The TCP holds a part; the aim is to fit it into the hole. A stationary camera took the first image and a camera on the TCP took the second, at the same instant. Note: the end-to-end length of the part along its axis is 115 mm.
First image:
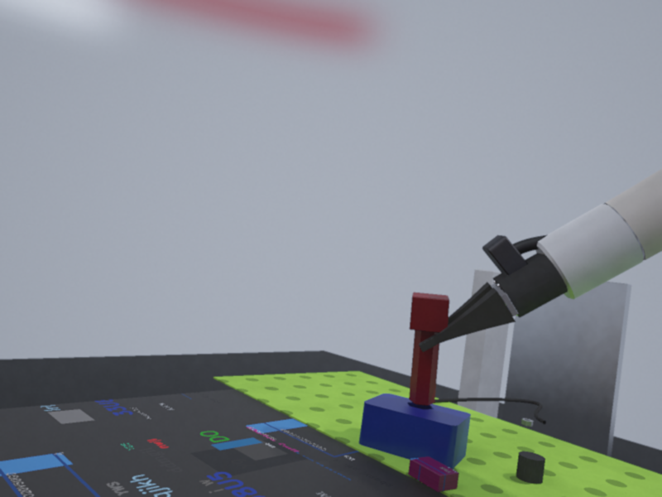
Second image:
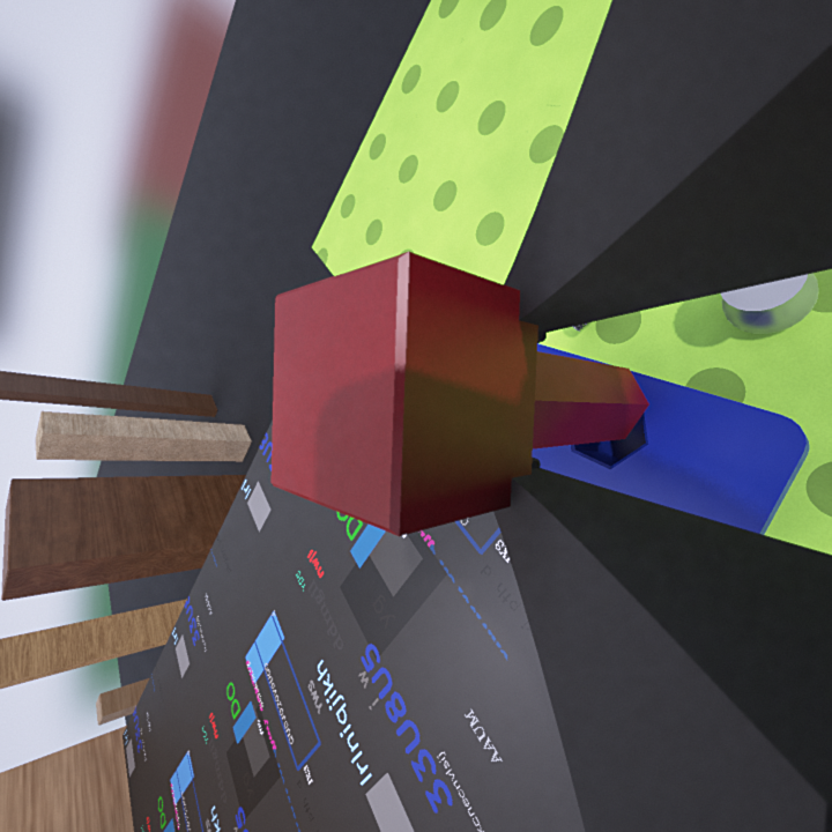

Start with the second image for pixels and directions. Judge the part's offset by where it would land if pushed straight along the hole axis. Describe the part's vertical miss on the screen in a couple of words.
Too far up
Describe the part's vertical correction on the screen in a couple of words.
Move it down
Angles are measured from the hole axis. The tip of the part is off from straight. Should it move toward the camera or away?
away
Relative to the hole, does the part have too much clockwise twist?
No.
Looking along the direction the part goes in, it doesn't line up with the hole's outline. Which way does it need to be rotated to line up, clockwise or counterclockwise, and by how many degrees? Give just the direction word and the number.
clockwise 18
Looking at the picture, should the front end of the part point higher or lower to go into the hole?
lower
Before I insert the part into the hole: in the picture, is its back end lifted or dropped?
Dropped
